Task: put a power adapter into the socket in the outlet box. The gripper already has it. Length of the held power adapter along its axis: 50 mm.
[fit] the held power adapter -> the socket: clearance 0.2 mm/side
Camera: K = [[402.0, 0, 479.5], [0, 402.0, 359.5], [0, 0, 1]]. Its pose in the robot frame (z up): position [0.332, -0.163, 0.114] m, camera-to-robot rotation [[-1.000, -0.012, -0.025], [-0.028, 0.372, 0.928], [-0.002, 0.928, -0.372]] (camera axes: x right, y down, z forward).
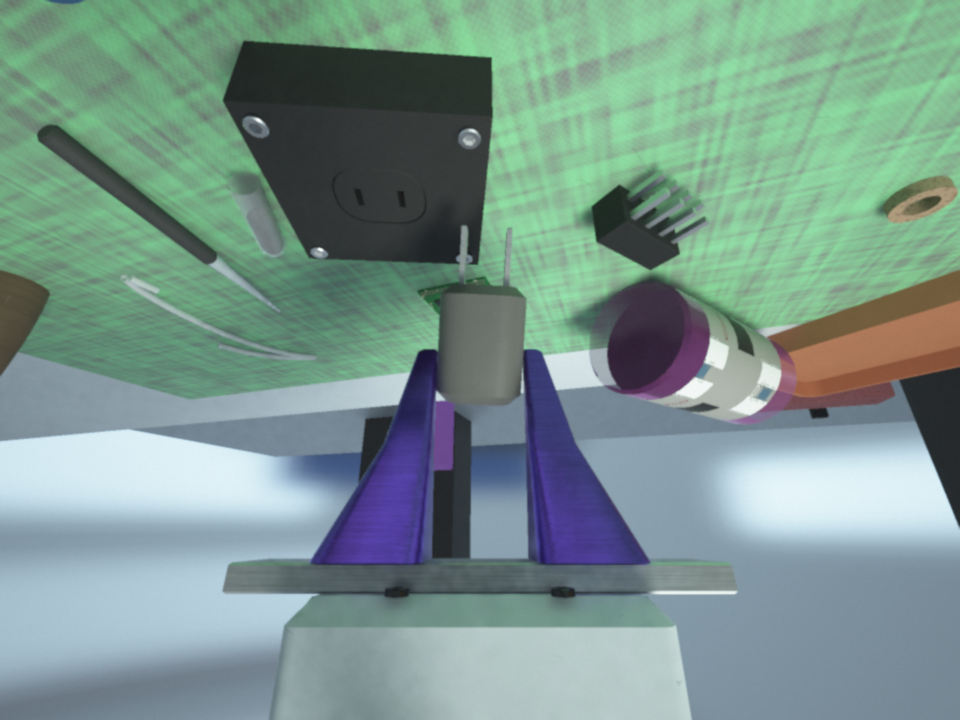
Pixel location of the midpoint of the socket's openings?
(380, 198)
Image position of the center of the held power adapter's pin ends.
(487, 228)
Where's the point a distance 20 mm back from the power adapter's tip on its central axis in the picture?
(483, 299)
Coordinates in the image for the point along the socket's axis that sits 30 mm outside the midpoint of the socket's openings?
(370, 282)
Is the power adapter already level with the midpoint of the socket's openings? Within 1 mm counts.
no
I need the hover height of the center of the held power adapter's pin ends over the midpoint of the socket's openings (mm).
13.9
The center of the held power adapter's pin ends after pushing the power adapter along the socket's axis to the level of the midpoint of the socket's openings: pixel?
(486, 190)
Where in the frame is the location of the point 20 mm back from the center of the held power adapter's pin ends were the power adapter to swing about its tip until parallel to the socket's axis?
(487, 289)
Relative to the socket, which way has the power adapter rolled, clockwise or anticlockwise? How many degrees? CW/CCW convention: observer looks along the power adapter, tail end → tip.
3.5 degrees anticlockwise
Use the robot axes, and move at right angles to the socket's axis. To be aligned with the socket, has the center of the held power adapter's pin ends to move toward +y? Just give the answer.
yes
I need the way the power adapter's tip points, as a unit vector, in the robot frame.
[-0.04, -0.45, -0.89]
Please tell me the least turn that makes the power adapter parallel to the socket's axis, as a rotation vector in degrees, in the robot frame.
[27, -2, 0]
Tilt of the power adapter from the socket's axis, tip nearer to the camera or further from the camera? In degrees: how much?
26.9 degrees nearer
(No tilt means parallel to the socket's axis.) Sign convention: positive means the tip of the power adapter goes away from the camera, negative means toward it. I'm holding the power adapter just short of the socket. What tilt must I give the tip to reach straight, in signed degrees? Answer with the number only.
26.9
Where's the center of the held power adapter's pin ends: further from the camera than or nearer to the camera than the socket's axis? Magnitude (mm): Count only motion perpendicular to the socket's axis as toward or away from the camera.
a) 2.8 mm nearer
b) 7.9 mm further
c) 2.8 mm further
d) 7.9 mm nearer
d
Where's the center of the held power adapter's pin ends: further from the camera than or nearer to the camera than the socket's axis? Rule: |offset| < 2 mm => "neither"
nearer
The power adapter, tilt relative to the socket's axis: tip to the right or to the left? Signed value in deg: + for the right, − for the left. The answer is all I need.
-1.0
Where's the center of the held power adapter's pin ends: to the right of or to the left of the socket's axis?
right
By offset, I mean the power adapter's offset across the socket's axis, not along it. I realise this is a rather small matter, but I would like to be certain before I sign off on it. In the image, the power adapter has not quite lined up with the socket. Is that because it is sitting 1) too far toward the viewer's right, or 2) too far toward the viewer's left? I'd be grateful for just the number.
1
